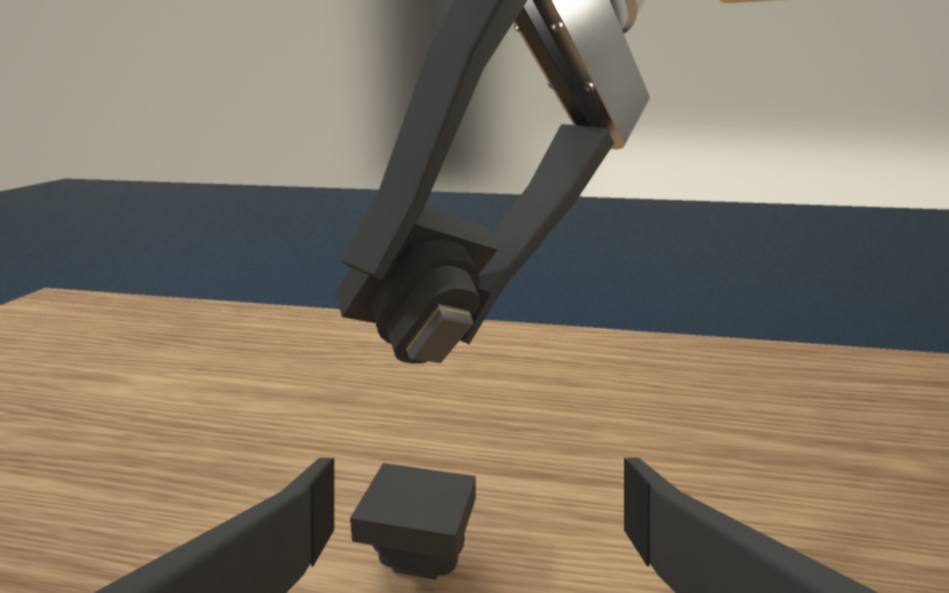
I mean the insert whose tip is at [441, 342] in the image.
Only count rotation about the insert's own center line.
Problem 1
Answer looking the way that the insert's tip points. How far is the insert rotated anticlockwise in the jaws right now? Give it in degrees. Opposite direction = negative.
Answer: -23.1
